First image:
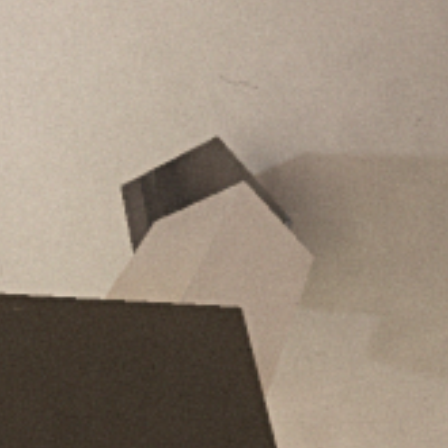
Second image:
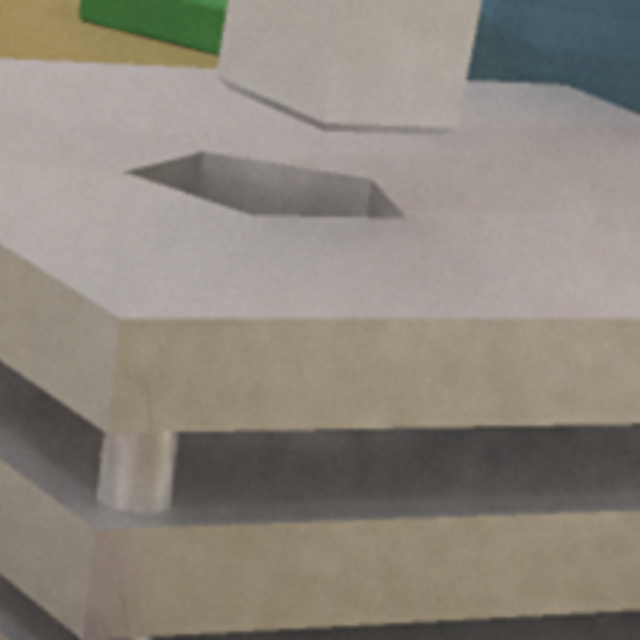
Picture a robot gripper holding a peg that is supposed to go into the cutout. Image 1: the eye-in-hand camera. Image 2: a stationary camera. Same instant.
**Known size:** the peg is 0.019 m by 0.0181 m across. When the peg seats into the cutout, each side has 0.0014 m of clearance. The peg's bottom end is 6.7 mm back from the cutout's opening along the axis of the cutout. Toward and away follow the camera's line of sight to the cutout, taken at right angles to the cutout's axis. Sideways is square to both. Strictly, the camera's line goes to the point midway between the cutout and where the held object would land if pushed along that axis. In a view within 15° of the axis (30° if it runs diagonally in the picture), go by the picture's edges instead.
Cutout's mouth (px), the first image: [200, 232]
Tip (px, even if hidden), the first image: [230, 259]
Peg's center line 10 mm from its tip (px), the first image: [210, 301]
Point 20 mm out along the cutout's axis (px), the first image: [158, 297]
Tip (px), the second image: [339, 103]
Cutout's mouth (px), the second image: [271, 186]
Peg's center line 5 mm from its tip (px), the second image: [350, 41]
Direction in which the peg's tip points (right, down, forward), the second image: [-0.19, 0.90, 0.40]
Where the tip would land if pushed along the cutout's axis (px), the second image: [328, 187]
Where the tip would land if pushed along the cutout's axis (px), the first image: [241, 240]
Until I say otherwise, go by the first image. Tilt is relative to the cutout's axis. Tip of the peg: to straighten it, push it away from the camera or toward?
Away
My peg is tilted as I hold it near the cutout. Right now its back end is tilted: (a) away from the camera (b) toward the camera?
a
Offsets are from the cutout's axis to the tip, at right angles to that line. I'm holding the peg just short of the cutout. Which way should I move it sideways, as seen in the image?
Left.
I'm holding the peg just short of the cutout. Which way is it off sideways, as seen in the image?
Right.
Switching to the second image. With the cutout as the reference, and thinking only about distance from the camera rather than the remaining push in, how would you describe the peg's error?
Further from the camera than the target
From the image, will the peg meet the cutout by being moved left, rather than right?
Yes
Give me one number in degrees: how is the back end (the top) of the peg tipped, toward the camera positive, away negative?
+5°
